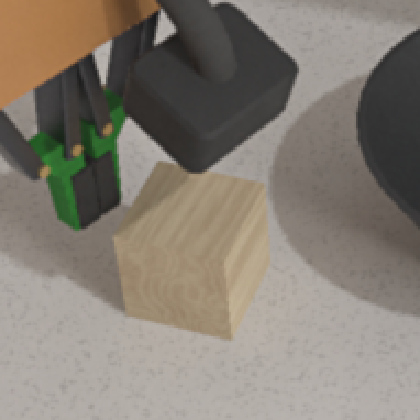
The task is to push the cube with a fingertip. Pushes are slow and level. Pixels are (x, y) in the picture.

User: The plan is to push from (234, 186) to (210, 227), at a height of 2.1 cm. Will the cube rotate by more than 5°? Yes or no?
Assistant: No
